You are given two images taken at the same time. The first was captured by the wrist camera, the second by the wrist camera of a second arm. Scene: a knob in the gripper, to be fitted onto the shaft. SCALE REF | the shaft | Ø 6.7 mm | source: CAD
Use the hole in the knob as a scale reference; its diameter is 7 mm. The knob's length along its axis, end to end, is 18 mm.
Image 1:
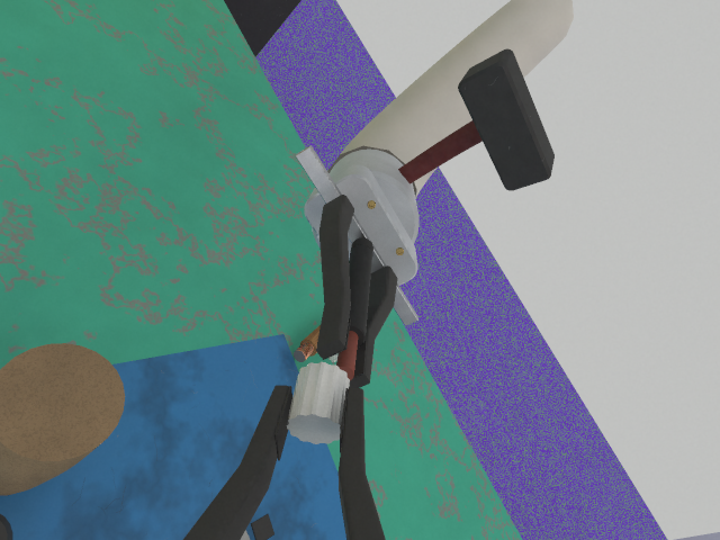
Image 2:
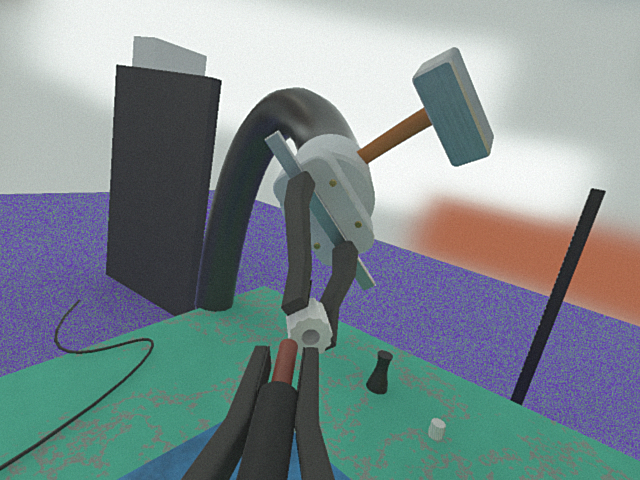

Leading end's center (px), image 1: [323, 378]
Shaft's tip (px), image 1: [344, 374]
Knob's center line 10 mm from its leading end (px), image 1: [318, 405]
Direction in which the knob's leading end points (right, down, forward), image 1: [0.09, -0.65, 0.76]
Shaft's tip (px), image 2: [288, 345]
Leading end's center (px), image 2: [310, 337]
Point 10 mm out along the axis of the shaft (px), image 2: [292, 328]
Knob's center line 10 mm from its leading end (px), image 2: [307, 324]
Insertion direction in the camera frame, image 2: [-0.06, 0.43, -0.90]
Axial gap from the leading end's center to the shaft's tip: 8 mm
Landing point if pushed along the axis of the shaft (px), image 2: [308, 352]
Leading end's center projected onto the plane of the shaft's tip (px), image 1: [327, 362]
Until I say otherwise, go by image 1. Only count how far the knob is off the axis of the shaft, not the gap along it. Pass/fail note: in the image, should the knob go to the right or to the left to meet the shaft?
To the right
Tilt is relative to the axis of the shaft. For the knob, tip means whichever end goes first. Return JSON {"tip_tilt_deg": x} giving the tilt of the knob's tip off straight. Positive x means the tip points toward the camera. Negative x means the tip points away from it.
{"tip_tilt_deg": 14.5}
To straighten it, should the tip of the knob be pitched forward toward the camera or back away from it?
The tip should be pitched back away from the camera.
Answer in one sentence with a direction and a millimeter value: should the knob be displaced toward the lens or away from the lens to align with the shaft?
It should be displaced 4 mm away from the lens.
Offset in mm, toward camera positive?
4 mm
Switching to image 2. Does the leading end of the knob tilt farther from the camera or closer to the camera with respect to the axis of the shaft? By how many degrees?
10.7° closer
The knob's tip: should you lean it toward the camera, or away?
away
